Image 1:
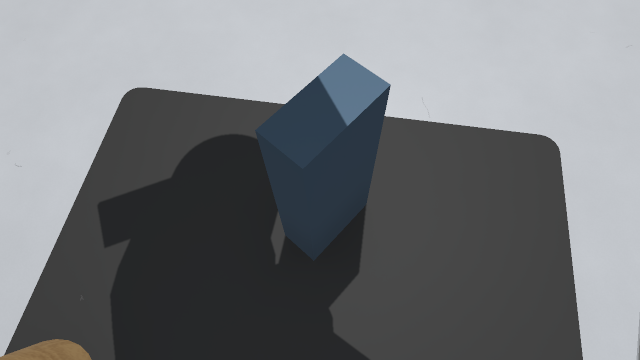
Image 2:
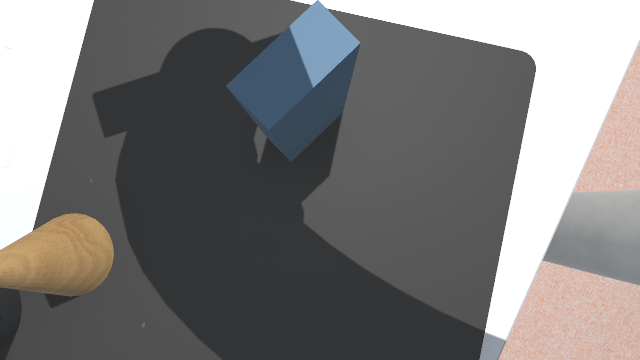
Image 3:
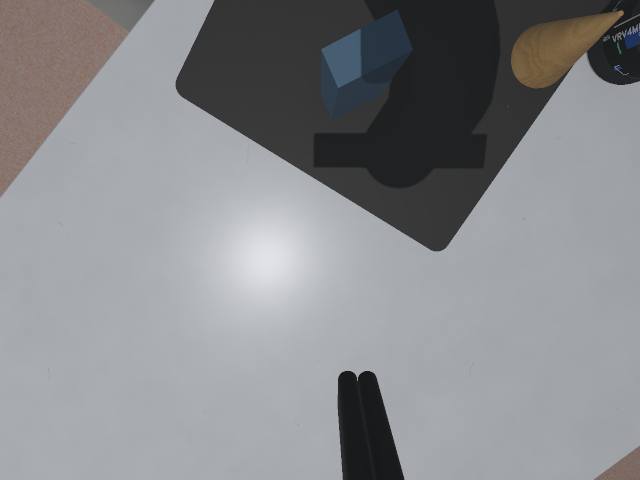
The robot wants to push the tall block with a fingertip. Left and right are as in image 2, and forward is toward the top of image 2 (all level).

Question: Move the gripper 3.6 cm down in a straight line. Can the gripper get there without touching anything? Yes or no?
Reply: Yes
